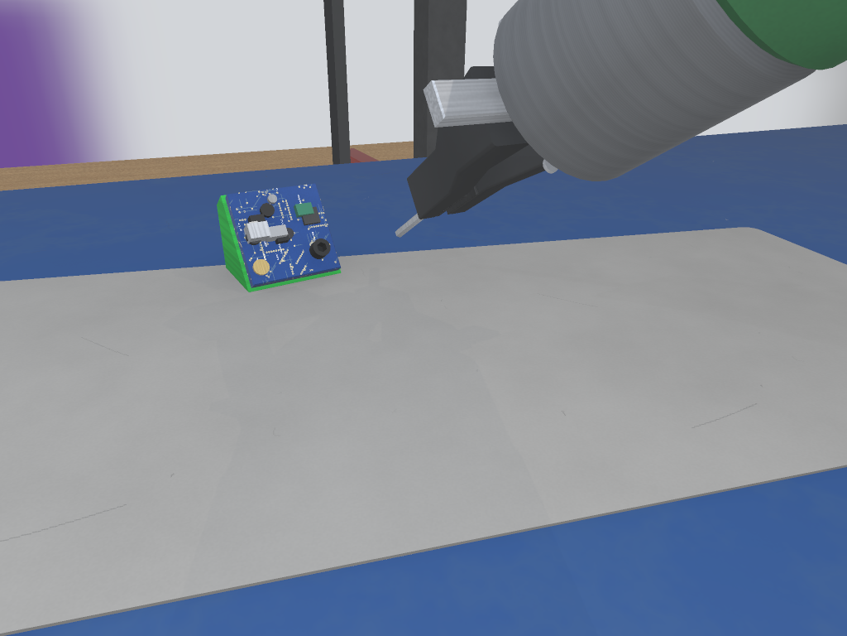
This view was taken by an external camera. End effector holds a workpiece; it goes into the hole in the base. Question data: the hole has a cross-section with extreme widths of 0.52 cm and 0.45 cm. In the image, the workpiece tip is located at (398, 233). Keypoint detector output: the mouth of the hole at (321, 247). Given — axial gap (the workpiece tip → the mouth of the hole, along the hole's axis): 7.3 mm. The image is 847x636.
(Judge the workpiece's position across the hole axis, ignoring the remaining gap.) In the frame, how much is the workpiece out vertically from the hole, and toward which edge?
11 mm, toward the top edge

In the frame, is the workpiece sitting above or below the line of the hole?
Above

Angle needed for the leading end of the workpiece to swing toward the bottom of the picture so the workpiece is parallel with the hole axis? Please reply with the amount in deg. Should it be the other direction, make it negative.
+1

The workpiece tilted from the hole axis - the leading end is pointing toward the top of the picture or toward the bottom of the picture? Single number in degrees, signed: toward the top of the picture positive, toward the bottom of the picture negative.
+1

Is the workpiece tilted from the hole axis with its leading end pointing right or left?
right

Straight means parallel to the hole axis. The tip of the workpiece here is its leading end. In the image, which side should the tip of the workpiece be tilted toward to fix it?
Left

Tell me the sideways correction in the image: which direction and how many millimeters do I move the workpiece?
Left, 38 mm

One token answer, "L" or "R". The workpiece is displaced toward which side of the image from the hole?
R
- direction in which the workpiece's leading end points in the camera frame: [-0.43, 0.18, 0.88]
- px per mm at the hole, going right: 2.0
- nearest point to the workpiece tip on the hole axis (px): (326, 242)
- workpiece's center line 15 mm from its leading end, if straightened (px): (411, 224)
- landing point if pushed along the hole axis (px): (393, 237)
